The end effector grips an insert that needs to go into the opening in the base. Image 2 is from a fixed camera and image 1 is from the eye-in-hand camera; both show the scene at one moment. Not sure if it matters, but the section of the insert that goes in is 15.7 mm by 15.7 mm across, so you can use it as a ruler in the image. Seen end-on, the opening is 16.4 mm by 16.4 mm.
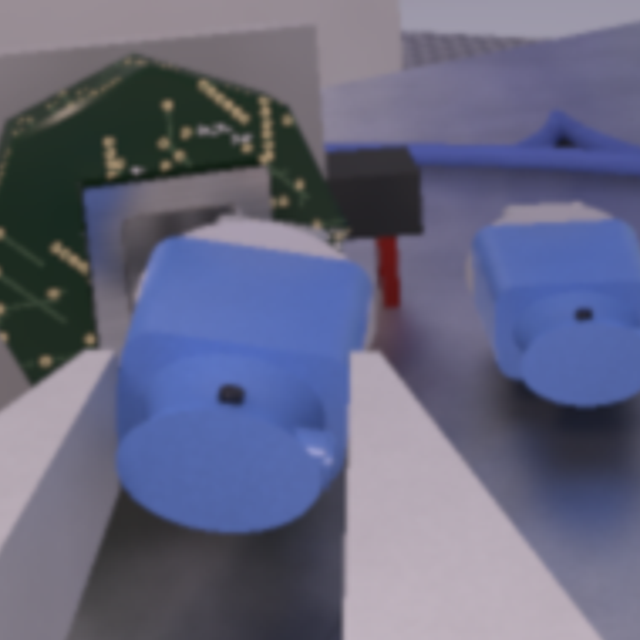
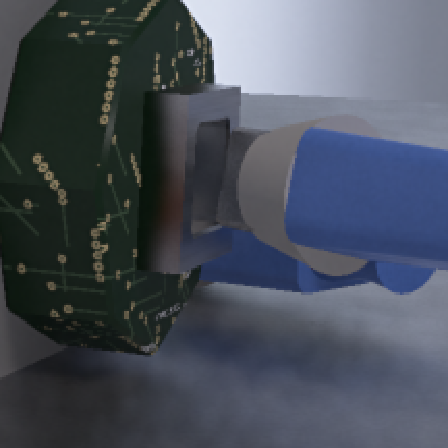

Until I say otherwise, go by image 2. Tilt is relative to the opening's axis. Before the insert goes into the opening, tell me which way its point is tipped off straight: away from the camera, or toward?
Away

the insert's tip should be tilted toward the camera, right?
yes

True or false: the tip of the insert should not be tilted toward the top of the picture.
True

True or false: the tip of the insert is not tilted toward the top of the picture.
False

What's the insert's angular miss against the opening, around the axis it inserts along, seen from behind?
12 degrees clockwise

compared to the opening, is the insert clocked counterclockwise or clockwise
clockwise

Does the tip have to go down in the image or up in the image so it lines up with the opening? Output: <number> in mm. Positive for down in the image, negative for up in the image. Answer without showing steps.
0

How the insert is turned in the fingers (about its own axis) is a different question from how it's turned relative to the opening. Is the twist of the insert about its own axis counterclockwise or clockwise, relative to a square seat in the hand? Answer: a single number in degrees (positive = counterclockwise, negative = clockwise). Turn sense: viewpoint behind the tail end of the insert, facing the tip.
-8

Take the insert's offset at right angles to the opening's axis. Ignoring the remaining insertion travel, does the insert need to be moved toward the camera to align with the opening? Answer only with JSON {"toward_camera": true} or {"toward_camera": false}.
{"toward_camera": true}

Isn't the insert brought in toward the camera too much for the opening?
No
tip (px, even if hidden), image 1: (265, 272)
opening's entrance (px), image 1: (185, 267)
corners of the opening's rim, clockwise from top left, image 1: (123, 220), (236, 204), (245, 312), (134, 330)
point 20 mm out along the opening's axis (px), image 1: (215, 307)
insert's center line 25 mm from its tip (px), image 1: (251, 332)
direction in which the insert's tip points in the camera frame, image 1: [-0.01, -0.20, 0.98]
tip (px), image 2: (249, 181)
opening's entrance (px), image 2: (211, 176)
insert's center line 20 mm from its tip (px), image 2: (357, 197)
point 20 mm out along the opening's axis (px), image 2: (338, 188)
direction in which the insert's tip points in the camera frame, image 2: [-0.79, -0.07, 0.61]
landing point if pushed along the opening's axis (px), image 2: (232, 180)
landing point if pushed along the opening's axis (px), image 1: (261, 266)
